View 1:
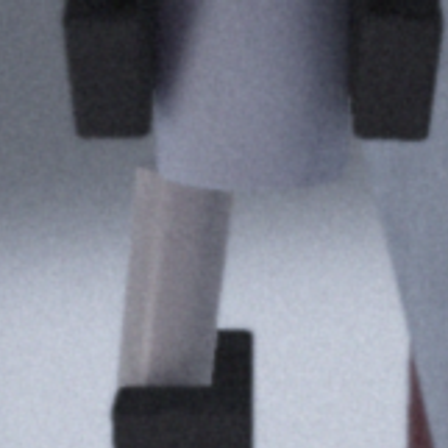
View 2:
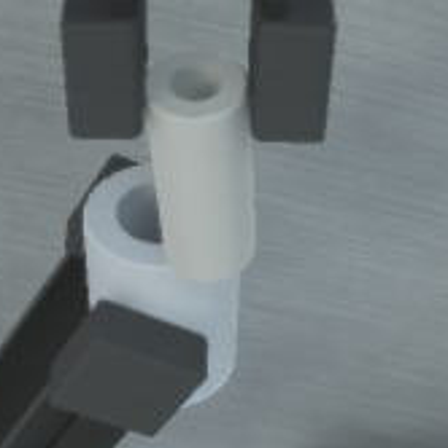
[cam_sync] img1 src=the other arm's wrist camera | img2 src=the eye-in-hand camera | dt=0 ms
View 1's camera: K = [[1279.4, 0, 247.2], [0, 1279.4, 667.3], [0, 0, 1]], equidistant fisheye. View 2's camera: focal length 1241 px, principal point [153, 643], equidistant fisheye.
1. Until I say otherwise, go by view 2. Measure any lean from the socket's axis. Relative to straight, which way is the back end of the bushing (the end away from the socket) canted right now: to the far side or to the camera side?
Camera side
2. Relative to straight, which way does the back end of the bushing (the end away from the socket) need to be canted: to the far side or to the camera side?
Far side
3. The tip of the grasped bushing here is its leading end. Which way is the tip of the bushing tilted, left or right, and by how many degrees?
Right, 4 degrees
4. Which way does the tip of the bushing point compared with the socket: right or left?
Right
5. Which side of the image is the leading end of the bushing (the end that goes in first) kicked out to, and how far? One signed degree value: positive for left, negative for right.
-4°
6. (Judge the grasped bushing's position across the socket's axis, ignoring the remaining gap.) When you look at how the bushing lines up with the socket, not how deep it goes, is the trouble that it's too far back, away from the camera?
No
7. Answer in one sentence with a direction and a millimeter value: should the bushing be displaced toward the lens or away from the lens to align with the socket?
It should be displaced 7.3 mm away from the lens.
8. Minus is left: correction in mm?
-5.7 mm
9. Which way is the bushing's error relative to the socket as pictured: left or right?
Right
